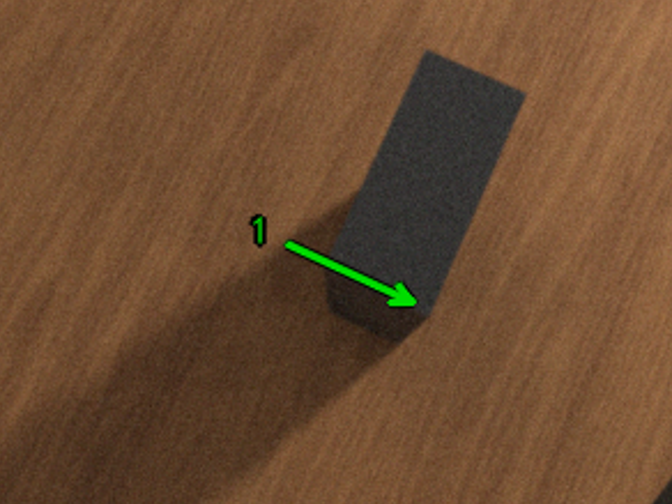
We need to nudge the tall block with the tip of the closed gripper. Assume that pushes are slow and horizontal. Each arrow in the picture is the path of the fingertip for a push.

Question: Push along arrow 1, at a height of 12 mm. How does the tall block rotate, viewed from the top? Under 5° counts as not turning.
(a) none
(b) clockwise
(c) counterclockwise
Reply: c
